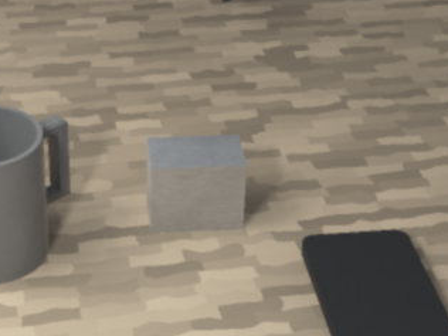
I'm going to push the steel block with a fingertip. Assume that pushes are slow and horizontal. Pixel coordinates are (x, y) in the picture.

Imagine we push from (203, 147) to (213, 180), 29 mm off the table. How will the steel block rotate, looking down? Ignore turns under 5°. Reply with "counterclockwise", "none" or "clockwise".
clockwise
